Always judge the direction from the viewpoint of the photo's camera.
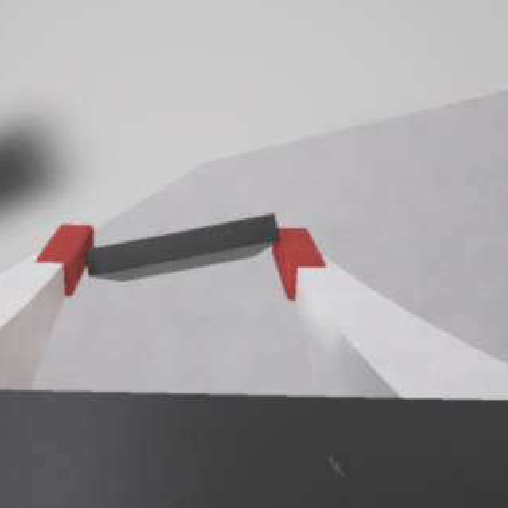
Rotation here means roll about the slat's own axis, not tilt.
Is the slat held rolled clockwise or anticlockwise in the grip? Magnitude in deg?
anticlockwise, 12°
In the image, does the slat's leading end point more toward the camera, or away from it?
away
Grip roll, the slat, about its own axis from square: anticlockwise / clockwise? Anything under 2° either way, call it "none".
anticlockwise
